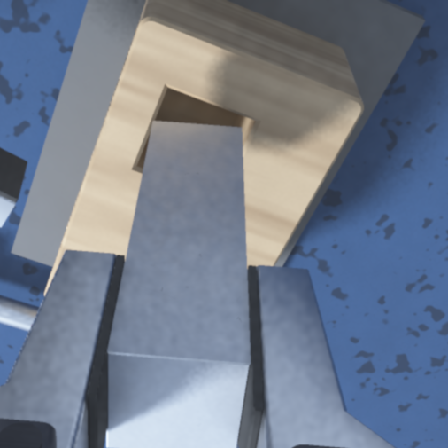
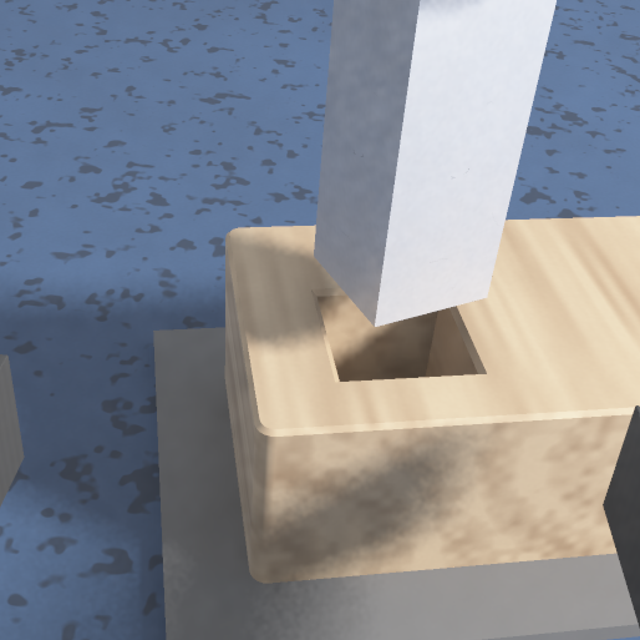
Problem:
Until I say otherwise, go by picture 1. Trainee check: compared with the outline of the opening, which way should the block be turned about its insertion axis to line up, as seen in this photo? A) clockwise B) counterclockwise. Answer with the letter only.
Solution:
A
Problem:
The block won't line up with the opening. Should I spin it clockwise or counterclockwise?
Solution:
Spin it 18° clockwise.
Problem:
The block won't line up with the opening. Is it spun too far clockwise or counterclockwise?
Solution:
It's spun 18° too far counterclockwise.
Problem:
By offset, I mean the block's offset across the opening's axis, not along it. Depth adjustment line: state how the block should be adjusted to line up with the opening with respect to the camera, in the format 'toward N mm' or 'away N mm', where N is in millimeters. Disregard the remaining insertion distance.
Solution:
away 0.6 mm
